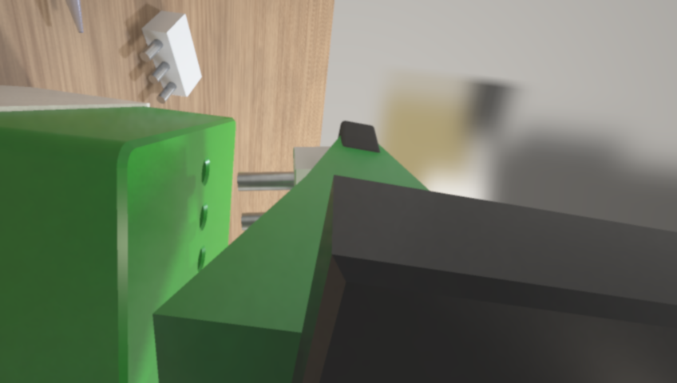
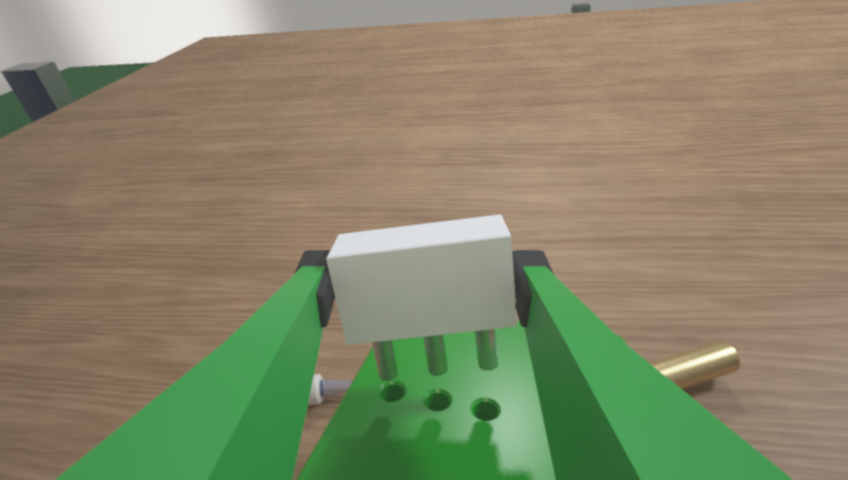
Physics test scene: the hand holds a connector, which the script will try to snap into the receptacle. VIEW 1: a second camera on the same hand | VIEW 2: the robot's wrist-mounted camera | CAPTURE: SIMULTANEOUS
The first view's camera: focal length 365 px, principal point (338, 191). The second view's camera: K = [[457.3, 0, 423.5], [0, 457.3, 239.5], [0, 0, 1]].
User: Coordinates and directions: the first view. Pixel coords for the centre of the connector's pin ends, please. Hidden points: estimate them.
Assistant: (242, 221)
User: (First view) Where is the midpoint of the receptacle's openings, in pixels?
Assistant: (203, 216)
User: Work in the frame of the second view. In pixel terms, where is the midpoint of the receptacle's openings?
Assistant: (437, 399)
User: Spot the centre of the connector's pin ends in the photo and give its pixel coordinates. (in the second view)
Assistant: (438, 369)
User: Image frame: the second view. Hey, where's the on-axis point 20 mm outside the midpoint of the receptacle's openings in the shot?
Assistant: (435, 336)
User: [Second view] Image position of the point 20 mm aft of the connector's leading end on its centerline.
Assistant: (427, 296)
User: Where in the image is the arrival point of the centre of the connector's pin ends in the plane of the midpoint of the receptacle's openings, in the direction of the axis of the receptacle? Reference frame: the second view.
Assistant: (439, 399)
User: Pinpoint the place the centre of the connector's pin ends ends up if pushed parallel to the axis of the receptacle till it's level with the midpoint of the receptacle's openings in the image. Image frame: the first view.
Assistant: (203, 217)
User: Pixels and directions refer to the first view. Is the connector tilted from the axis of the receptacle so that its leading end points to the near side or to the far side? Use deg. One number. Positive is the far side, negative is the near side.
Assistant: -1
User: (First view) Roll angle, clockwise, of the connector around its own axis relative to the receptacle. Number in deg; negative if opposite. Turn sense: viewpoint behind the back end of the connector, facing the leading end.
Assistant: -16
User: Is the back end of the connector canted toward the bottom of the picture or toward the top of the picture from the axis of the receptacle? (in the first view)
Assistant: up
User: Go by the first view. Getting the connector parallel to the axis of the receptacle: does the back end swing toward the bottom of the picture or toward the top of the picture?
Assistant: down
